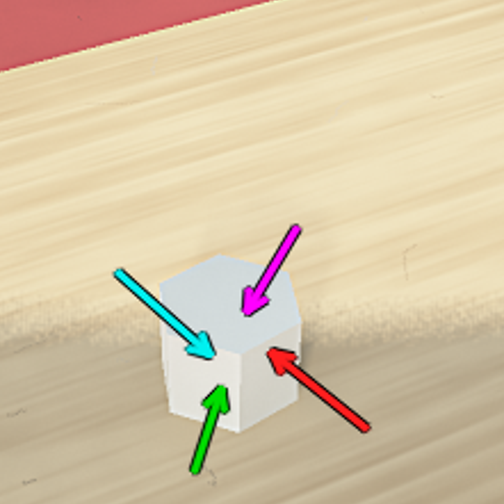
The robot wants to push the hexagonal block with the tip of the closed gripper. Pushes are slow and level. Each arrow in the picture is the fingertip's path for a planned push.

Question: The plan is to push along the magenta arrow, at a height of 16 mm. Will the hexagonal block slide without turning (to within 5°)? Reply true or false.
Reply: true
